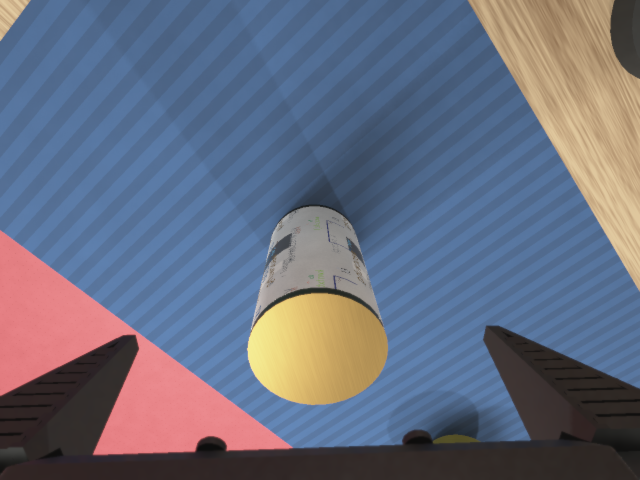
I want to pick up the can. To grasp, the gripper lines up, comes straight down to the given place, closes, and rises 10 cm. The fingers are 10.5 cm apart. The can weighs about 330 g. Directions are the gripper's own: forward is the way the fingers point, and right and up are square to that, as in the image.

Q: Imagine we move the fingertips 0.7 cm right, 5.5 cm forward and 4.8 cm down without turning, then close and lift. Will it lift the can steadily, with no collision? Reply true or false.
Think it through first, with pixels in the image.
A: Open fingertips: (219, 347) and (433, 341)
Their height above the table: 11.5 cm
Way in: clear.
The fingers overlap it by 0.7 cm from their tips.
Width at the pads: 6.5 cm
Once gripped, the pads press on it head-on.
Weight: about 330 g
Center of mass: (315, 286), 0.1 cm horizontally from the middle of where it's gripped
The pads can hold that.
Answer: true

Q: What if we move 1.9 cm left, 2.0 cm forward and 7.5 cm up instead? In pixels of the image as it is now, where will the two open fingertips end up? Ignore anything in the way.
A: (36, 68) and (428, 65)

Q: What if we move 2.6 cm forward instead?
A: (167, 295) and (454, 288)

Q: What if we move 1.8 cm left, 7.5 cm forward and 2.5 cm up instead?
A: (155, 189) and (384, 185)

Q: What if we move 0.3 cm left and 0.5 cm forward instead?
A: (133, 331) and (467, 323)

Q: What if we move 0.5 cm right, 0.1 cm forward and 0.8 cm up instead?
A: (152, 317) and (504, 308)

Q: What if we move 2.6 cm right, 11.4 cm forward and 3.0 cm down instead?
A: (268, 258) and (438, 254)

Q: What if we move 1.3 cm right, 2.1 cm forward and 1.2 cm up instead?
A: (194, 271) and (499, 264)

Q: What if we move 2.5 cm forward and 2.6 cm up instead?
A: (152, 231) and (465, 225)
